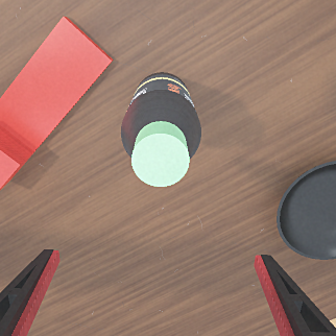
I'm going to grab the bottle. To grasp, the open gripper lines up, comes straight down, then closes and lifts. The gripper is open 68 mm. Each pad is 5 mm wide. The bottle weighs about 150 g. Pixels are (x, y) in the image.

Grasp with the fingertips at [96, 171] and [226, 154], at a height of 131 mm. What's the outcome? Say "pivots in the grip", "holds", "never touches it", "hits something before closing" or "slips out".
holds
